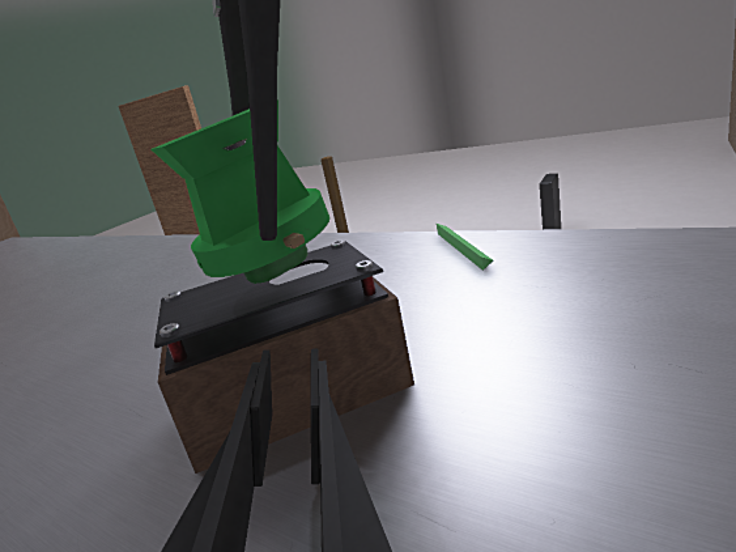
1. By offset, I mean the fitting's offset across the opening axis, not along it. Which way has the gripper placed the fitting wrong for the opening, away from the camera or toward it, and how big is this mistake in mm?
Toward the camera, 14.1 mm.
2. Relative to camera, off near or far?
Near
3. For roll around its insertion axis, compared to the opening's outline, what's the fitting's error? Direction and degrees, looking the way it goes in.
Counterclockwise 15°
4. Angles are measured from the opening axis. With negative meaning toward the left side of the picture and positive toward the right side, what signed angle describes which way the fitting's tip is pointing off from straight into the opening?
+8°
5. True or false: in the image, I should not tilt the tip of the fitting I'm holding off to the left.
False
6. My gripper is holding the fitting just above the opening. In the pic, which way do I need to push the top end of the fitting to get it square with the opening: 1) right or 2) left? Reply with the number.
1
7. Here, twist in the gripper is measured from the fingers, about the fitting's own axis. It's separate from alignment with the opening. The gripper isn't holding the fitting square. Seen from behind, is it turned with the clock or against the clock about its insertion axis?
It's turned against the clock.
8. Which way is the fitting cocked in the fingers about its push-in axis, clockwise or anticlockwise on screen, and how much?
anticlockwise, 15°
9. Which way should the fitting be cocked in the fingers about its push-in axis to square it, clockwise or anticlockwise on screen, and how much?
clockwise, 15°
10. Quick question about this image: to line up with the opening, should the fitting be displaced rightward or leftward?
It should be displaced rightward.
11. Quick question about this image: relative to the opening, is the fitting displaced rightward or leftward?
It's displaced leftward.
